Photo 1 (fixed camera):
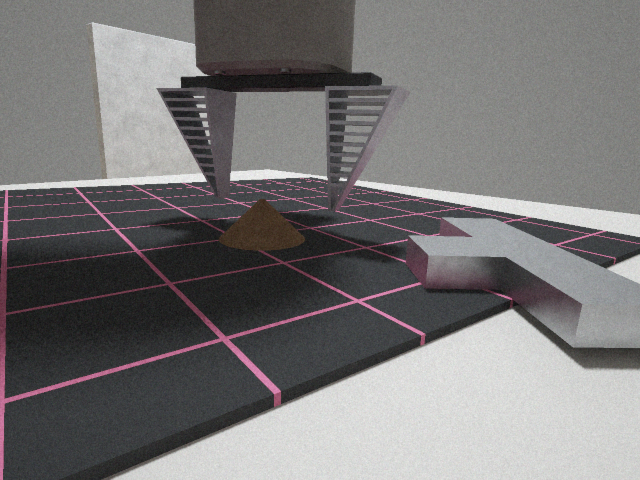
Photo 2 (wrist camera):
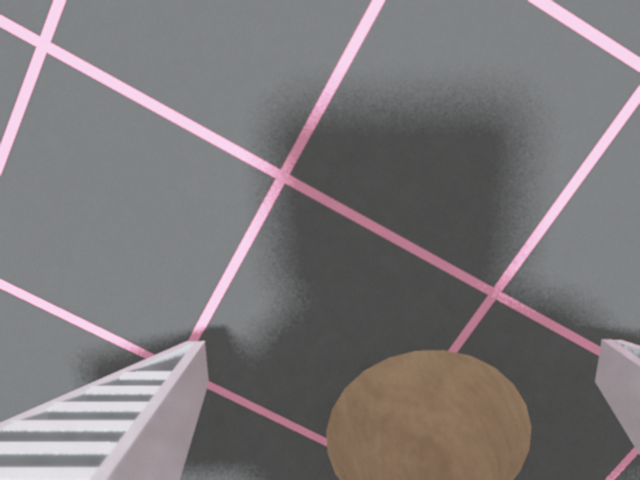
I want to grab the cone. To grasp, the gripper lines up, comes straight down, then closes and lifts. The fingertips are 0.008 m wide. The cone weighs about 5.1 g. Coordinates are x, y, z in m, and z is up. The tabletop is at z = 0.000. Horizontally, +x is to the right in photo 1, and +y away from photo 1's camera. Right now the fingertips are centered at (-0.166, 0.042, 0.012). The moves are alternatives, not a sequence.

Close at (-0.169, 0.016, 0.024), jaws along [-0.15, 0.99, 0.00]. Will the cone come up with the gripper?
No.

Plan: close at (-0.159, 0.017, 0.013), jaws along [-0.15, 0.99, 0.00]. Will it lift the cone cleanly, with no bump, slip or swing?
No.

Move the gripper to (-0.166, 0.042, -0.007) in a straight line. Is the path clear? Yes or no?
No
